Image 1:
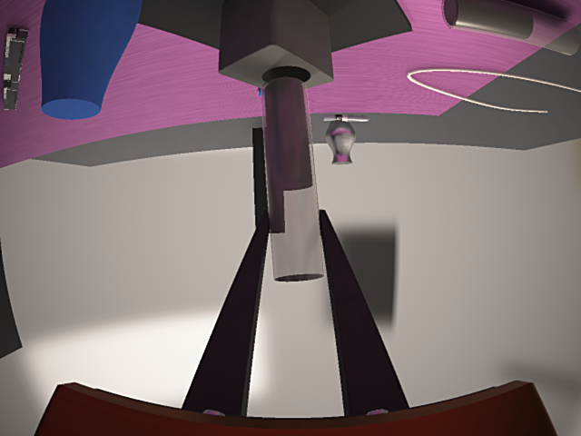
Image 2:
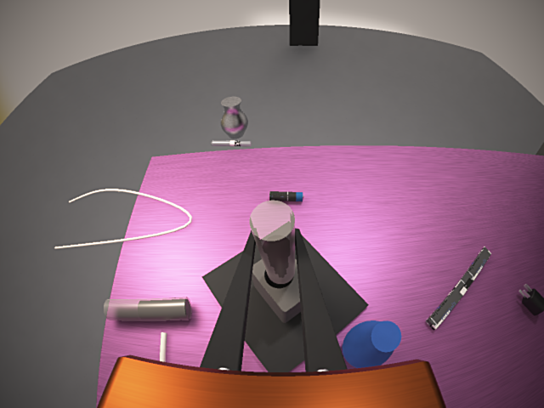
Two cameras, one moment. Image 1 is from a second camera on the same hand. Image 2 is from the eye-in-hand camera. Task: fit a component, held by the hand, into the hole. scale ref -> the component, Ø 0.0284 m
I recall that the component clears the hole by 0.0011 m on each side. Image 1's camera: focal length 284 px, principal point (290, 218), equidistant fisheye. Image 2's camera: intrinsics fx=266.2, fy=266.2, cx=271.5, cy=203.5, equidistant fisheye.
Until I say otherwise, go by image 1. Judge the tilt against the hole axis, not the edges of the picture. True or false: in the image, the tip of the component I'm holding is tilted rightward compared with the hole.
False

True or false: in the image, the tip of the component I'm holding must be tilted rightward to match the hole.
True

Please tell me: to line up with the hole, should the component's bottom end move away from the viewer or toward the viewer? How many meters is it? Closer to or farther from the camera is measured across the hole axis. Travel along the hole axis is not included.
toward, 0.0015 m

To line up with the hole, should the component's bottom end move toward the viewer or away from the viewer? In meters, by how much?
toward, 0.0015 m

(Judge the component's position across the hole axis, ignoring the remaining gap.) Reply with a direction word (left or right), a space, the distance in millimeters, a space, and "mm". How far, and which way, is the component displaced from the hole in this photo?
left 2.1 mm

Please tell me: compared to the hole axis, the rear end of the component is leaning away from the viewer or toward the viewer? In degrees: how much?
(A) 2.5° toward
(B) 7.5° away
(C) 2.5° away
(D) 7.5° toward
D
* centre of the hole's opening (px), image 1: (286, 76)
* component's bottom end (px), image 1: (283, 87)
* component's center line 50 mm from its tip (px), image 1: (289, 162)
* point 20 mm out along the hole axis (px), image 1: (287, 105)
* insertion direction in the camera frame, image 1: [-0.04, -1.00, -0.06]
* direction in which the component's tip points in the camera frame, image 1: [-0.08, -0.99, 0.07]
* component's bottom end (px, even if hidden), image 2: (281, 270)
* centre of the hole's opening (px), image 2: (279, 274)
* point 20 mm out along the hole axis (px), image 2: (278, 266)
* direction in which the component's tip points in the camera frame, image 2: [0.08, 0.50, 0.86]
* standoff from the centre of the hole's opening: 0.0070 m
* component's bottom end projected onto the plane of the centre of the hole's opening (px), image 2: (281, 273)
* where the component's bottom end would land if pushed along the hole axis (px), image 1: (283, 77)

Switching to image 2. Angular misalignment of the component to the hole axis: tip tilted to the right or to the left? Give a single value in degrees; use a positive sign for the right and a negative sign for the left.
+2.7

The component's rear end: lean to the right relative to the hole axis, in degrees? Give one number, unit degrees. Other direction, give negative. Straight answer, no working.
-2.7
